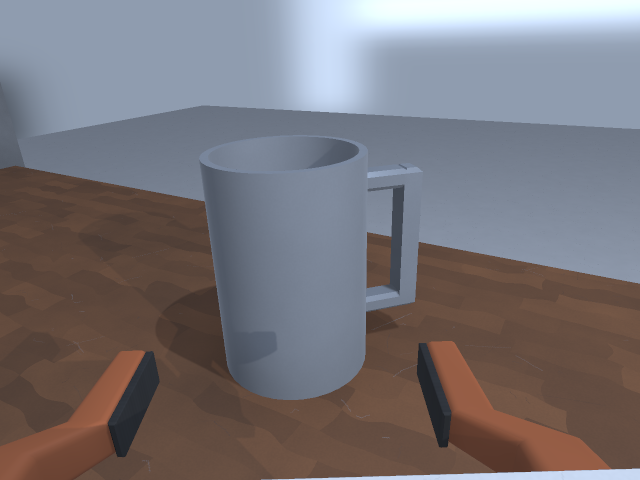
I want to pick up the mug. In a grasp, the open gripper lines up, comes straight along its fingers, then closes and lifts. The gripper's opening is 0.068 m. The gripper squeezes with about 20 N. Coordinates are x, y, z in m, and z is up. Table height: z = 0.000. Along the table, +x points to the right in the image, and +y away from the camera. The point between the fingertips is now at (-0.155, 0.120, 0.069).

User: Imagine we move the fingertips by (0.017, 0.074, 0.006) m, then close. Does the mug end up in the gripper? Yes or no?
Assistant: No

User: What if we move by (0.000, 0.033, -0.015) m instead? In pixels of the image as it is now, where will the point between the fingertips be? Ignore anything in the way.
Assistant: (296, 334)

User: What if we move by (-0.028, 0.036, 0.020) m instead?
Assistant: (203, 239)

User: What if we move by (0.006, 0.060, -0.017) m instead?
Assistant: (315, 298)

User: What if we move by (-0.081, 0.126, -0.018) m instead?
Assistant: (151, 240)

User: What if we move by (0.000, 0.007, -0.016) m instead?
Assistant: (290, 392)

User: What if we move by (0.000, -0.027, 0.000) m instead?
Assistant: (278, 447)

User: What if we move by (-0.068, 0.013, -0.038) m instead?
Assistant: (87, 436)

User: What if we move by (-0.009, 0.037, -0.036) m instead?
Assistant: (275, 377)
